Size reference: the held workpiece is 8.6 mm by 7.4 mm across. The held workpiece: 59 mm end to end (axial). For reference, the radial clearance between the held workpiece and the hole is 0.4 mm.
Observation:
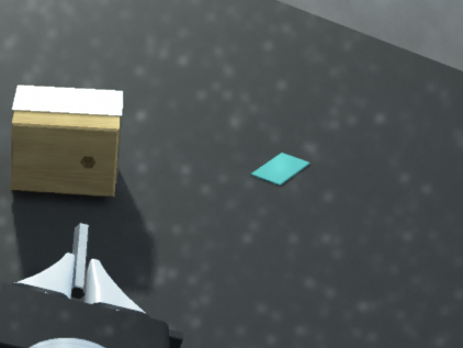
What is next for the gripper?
Roll the held workpiece 11 degrees counterclockwise, as seen from its tail end. Then guide it straight in.
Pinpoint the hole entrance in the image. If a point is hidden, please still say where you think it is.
(88, 162)
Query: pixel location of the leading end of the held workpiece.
(82, 229)
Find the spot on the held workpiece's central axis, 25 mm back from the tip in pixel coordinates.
(80, 254)
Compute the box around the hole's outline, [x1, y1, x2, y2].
[80, 156, 95, 168]
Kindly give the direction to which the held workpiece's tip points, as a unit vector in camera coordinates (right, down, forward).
[0.13, -0.47, 0.87]
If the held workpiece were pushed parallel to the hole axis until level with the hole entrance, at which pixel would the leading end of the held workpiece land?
(88, 162)
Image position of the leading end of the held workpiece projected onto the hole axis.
(82, 229)
